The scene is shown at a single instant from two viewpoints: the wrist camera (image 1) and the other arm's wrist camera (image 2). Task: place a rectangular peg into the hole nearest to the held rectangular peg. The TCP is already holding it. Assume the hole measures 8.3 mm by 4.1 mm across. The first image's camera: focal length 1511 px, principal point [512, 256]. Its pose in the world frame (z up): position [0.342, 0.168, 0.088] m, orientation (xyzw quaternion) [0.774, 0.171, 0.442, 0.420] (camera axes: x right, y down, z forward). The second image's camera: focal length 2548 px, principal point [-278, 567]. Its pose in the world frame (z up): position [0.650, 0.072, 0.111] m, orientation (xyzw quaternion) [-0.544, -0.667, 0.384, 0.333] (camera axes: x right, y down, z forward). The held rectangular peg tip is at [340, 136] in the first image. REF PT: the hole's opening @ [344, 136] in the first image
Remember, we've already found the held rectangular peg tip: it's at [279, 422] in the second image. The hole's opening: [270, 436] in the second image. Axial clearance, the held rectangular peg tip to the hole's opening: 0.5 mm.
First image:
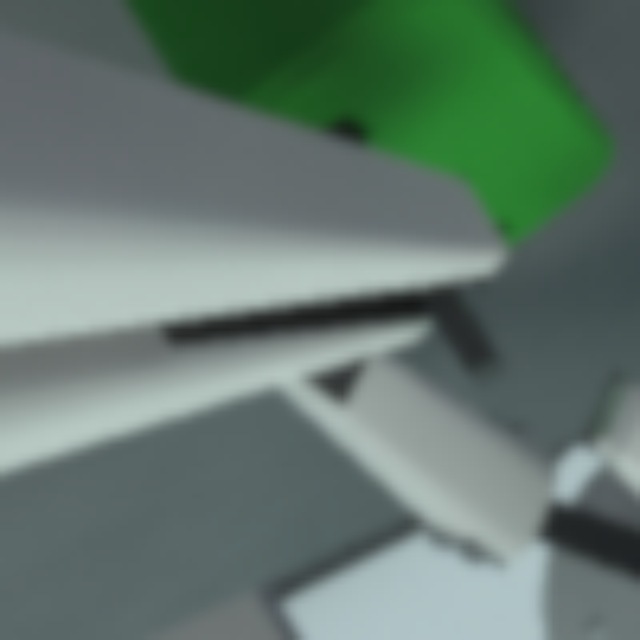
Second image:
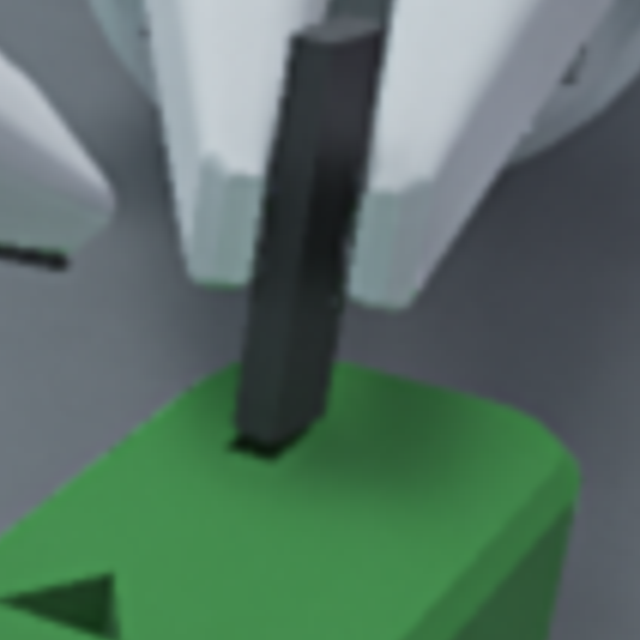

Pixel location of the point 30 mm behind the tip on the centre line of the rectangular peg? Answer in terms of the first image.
[485, 367]
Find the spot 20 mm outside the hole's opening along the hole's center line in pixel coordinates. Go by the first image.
[442, 285]
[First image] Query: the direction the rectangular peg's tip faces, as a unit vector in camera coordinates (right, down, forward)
[-0.52, -0.80, 0.29]
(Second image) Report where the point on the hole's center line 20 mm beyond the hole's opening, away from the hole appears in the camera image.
[306, 189]
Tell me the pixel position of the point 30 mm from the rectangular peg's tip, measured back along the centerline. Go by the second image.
[338, 39]
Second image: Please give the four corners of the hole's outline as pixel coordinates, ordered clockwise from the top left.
[223, 448], [267, 410], [316, 424], [273, 462]
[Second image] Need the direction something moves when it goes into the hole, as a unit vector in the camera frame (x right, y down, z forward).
[-0.03, 0.87, 0.48]
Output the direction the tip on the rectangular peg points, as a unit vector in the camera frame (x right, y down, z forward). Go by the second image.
[-0.04, 0.89, 0.45]
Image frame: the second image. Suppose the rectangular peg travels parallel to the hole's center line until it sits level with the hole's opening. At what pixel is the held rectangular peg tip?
[278, 427]
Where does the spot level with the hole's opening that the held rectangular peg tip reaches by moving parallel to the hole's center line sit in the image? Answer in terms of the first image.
[338, 133]
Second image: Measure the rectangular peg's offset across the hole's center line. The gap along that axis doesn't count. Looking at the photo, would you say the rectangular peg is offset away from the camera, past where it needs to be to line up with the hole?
Yes
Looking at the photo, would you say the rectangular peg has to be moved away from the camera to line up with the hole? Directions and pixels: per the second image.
No
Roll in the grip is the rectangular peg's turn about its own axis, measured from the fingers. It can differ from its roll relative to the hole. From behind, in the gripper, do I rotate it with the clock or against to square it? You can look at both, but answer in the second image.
against
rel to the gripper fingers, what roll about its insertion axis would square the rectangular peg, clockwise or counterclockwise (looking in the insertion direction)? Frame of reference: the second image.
counterclockwise
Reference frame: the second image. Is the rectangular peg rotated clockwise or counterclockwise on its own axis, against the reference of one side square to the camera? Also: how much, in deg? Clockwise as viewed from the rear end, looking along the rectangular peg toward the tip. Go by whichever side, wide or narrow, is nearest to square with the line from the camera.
Hard to tell from this view: probably between 50.0 deg clockwise and 22.0 deg clockwise. A closer look or another angle would help.
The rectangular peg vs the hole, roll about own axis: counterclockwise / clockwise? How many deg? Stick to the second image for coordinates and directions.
Can't tell exactly from this view: probably between 13.0 deg clockwise and 15.0 deg counterclockwise. A closer look or another angle would help.
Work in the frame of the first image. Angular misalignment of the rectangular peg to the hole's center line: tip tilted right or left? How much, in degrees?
right, 0.8 deg
